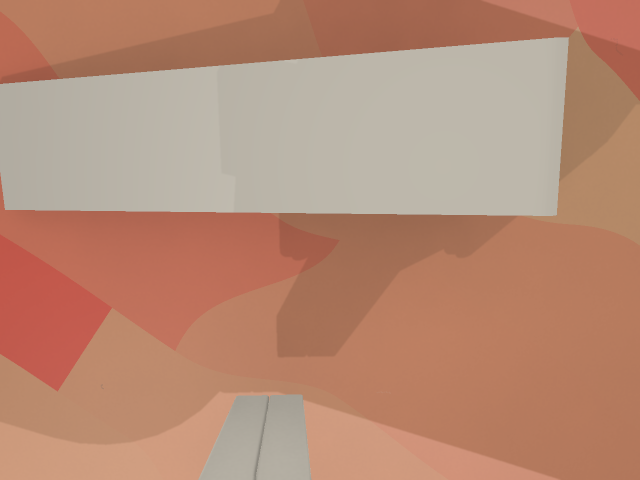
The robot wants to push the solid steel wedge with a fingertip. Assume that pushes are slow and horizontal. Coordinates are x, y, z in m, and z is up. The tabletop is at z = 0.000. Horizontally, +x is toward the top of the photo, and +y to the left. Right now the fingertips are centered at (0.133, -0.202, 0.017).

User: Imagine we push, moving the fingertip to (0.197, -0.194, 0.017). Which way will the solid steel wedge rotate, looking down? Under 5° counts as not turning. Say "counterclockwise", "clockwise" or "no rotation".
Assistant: clockwise
